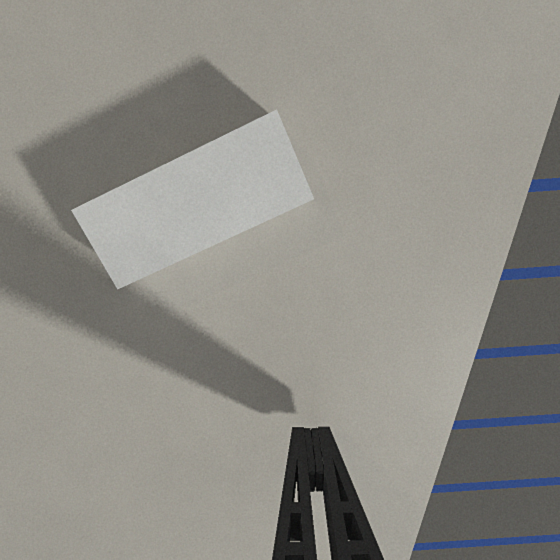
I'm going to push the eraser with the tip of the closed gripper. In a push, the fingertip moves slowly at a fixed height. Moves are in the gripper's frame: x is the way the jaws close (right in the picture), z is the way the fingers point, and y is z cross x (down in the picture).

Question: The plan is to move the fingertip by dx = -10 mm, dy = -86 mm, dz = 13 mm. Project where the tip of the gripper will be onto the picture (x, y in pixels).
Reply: (277, 138)

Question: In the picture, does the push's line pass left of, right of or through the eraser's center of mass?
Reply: Right of it

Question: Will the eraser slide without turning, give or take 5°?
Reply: No
